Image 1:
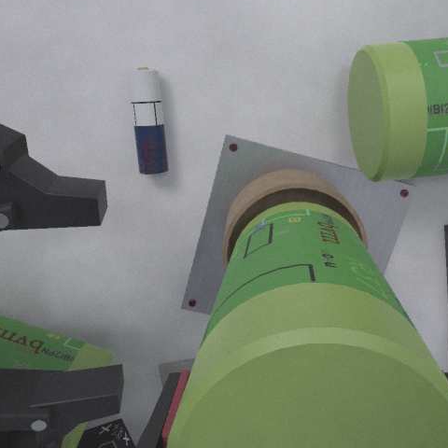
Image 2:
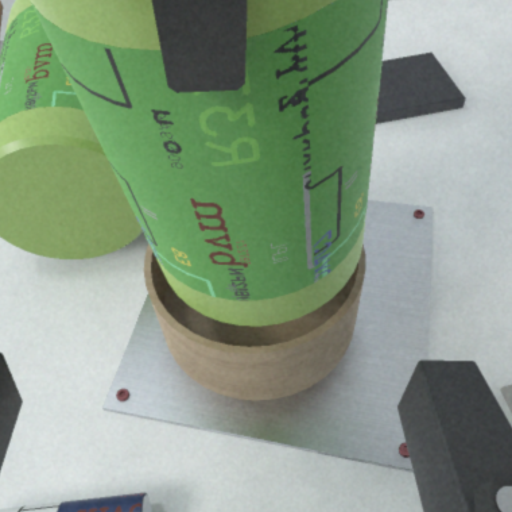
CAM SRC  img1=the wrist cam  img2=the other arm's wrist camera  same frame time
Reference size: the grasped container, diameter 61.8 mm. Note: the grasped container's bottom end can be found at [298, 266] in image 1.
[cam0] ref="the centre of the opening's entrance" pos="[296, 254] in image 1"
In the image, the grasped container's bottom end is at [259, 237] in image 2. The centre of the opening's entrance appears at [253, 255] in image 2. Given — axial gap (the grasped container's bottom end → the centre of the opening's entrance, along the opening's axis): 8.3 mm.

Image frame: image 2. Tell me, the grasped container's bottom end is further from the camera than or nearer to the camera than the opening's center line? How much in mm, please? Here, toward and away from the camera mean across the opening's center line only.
Further, 0.1 mm
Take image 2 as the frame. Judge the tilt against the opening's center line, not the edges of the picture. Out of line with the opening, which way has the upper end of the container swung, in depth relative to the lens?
Toward the lens
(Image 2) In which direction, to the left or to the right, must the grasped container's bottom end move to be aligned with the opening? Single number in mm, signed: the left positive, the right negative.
2.4
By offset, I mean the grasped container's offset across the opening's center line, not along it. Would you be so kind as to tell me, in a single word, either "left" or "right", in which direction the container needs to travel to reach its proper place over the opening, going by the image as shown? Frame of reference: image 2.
left
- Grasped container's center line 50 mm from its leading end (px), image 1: [304, 320]
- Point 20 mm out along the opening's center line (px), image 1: [301, 272]
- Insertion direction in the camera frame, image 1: [-0.09, -0.23, 0.97]
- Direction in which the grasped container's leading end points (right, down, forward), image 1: [0.00, -0.16, 0.99]
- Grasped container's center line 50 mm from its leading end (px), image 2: [237, 111]
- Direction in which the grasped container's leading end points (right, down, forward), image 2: [0.12, 0.51, 0.85]
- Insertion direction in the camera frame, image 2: [0.06, 0.59, 0.80]
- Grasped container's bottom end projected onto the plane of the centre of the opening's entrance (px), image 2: [260, 254]
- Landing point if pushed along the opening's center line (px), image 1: [296, 258]
